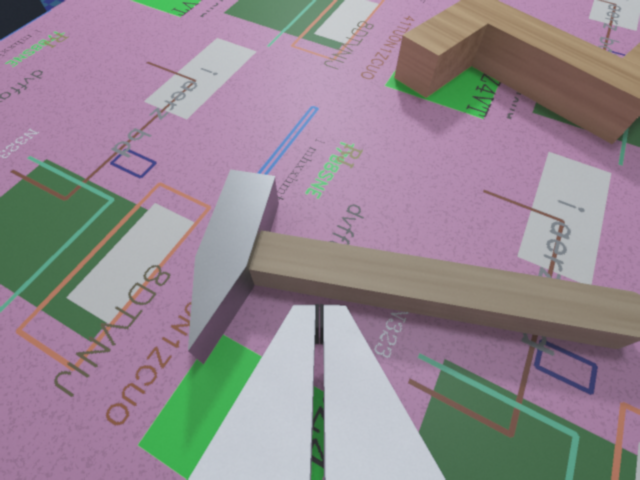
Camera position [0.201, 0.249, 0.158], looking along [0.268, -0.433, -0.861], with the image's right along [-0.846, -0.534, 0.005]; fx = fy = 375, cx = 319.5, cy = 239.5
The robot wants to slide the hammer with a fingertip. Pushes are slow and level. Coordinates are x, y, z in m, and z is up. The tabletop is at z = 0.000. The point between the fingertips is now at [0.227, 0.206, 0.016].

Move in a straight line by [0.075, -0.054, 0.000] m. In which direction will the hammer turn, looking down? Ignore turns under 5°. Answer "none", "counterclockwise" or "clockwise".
counterclockwise

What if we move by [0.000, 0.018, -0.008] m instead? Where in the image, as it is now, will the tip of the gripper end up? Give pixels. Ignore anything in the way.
[294, 357]

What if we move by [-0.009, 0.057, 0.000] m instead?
[247, 471]

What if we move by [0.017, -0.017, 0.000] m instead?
[307, 258]
